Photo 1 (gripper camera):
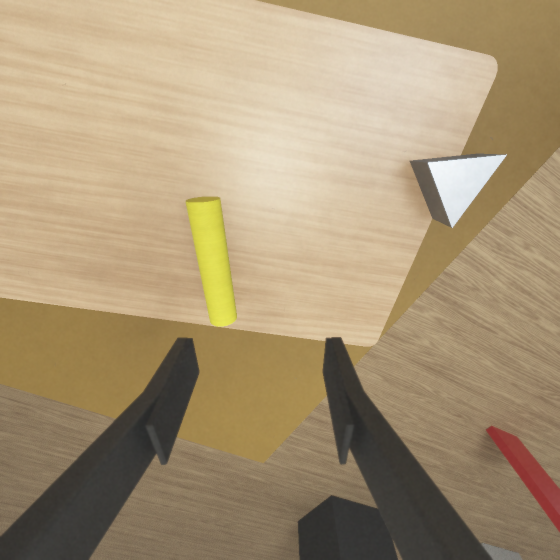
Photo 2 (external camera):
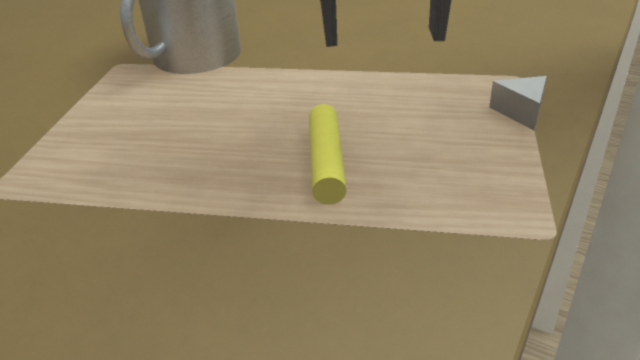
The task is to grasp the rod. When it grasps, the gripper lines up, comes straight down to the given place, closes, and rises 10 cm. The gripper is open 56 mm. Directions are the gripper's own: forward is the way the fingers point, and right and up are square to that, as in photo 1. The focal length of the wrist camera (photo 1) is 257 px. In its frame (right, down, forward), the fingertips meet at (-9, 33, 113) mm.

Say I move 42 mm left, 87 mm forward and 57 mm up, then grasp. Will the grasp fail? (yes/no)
no

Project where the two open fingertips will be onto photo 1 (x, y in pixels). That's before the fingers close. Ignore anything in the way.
(156, 189) and (243, 189)

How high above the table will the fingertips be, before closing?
7 mm

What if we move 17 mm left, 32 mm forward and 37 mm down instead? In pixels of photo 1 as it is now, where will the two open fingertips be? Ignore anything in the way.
(193, 362) and (284, 362)

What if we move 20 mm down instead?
(203, 386) and (320, 386)
